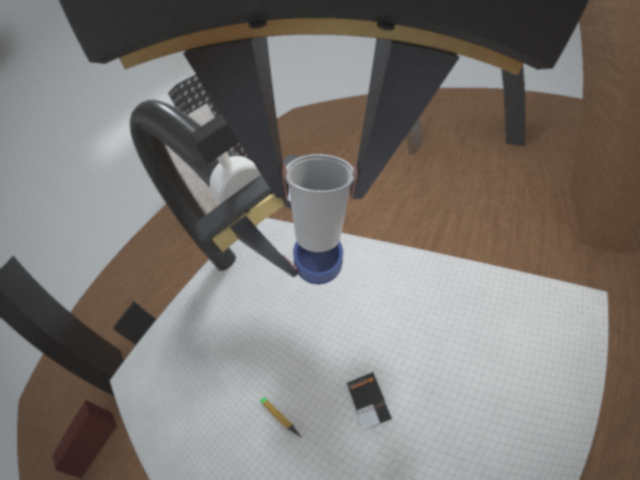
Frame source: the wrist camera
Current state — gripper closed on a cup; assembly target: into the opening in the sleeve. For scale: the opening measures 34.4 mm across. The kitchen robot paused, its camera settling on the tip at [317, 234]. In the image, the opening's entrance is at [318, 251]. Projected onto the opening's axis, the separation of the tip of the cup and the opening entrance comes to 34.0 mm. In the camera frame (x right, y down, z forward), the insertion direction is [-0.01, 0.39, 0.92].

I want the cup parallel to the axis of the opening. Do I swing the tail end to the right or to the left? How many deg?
Left, 1 deg

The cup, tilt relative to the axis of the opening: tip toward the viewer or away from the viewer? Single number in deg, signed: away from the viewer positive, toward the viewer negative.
-19

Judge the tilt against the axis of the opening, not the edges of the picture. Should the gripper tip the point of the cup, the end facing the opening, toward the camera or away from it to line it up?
Away from it

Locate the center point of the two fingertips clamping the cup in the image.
[319, 193]

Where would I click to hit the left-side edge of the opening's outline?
[296, 251]

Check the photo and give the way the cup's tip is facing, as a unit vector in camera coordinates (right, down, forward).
[-0.02, 0.67, 0.74]

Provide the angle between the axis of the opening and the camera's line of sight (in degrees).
20 deg

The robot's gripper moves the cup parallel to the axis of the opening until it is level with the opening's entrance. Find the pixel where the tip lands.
[317, 251]

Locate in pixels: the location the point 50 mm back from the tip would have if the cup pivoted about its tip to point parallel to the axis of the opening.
[318, 193]

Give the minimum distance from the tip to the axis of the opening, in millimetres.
0.2 mm
